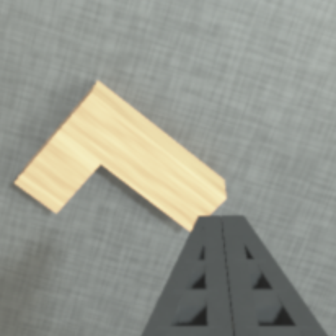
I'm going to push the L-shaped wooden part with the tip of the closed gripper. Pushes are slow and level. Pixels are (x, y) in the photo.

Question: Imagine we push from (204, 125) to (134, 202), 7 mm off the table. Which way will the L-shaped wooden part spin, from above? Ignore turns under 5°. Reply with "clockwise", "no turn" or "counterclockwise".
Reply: clockwise
